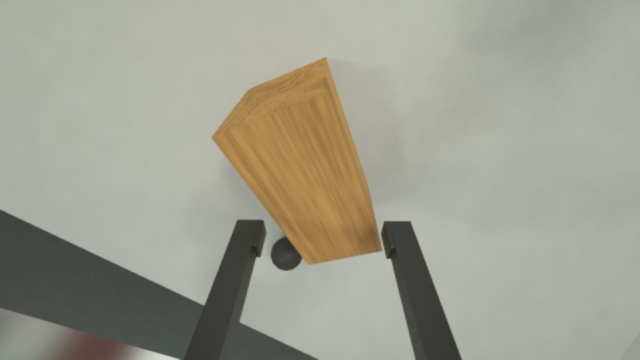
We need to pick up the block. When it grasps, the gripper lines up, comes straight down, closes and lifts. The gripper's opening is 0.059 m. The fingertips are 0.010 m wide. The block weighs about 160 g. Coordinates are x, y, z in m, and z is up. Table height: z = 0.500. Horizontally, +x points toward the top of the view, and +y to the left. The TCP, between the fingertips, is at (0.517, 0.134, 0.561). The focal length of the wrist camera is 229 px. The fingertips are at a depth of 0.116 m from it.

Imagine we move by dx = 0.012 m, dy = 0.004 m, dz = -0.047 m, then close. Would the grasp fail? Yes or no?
No

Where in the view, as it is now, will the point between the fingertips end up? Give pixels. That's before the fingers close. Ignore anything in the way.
(317, 155)
